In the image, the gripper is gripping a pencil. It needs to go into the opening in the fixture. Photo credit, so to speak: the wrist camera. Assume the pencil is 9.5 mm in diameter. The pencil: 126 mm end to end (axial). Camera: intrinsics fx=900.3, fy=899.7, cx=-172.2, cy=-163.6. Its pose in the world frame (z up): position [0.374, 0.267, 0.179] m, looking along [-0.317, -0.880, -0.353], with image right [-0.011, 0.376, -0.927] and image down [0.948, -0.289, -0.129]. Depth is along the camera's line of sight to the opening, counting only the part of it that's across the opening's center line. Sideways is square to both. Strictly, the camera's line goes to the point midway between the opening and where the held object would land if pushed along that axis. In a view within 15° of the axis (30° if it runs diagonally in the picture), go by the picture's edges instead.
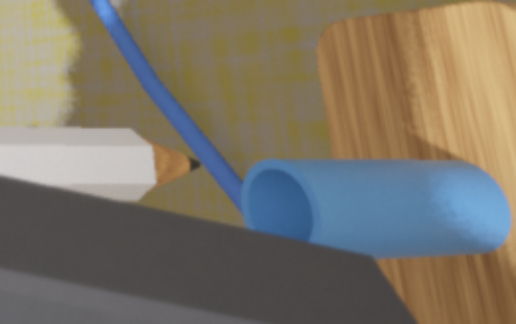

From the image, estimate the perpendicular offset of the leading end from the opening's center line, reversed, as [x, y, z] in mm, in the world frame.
[6.5, -0.4, 0.0]
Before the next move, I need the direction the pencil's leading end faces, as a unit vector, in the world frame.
[0.00, 0.00, -1.00]
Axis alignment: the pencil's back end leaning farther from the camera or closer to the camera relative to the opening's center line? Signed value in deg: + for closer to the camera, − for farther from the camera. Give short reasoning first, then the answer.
Leading end at [198, 164]
30 mm back along its center line: [23, 164]
If it were straight, that would be at [23, 164]
The difference has a component of 0.0 px closer to the camera
At about 4.2 px/mm, that's 0.0 / 4.2 = 0.0 mm
Its back end leans asin(0.0 / 30) = 0° that way
Final answer: 0
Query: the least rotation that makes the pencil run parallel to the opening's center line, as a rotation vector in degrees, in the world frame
[0, 0, 0]
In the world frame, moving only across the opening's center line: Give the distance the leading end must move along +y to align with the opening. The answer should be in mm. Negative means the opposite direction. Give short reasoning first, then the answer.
Move down in the image ≈ 6.5 mm, along [1.00, 0.06, 0.00]
Move farther from the camera ≈ 0.8 mm, along [0.06, -1.00, 0.00]
y: 6.5 × 0.06 + 0.8 × -1.0 = -0.4 mm
Final answer: -0.4
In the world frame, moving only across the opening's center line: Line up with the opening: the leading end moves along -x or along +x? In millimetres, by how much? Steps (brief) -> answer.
Move down in the image ≈ 6.5 mm, along [1.00, 0.06, 0.00]
Move farther from the camera ≈ 0.8 mm, along [0.06, -1.00, 0.00]
x: 6.5 × 1.0 + 0.8 × 0.06 = 6.5 mm
Final answer: +x, 6.5 mm
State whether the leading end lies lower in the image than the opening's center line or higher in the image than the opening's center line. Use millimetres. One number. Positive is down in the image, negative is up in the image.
-6.5
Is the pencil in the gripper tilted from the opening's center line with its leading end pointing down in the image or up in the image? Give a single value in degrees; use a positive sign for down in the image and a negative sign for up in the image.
0
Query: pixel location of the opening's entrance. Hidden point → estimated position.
[279, 210]
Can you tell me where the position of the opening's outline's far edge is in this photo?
[248, 209]
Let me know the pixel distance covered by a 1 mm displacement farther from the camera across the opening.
5.4
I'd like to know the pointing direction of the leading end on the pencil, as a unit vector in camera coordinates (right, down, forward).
[0.93, 0.13, 0.35]
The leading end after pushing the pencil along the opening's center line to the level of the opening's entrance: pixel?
[274, 164]
